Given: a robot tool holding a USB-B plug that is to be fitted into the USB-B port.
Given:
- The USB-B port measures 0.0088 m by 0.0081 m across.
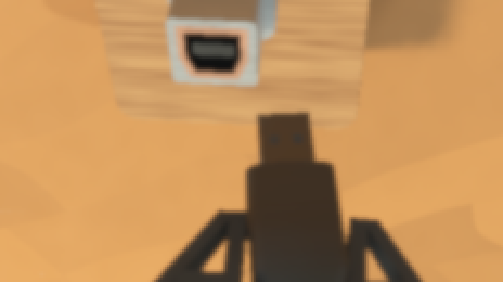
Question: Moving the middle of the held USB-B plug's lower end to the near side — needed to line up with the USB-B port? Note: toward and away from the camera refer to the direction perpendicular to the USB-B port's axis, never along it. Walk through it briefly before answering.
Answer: Tip at [282, 128], USB-B port at [213, 53]
Gap along the axis ≈ 8.4 mm
Pushed straight in, it lands at [285, 89]
Its miss has a component of 26.7 px to the far side
Scale that way ≈ 4.71 px/mm
Offset = 26.7 / 4.71 = 5.7 mm
So: Yes
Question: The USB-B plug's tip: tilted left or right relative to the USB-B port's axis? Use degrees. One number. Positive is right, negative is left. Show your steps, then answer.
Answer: Tip at [282, 128]
20 mm back along its center line: [293, 231]
If it were straight, that would be at [274, 232]
The difference has a component of 19.2 px right
At about 7.03 px/mm, that's 19.2 / 7.03 = 2.7 mm
Its back end leans asin(2.7 / 20) = 8° that way, so its tip points left
So: -8
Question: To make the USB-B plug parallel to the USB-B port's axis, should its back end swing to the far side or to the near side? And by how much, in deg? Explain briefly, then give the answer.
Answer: Tip at [282, 128]
20 mm back along its center line: [293, 231]
If it were straight, that would be at [274, 232]
The difference has a component of 1.7 px to the near side
At about 4.22 px/mm, that's 1.7 / 4.22 = 0.4 mm
Its back end leans asin(0.4 / 20) = 1° that way, so its tip points to the far side
So: Far side, 1°
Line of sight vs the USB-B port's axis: 43°
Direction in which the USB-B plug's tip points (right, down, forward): [-0.08, -0.82, 0.57]
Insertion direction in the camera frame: [0.05, -0.82, 0.57]
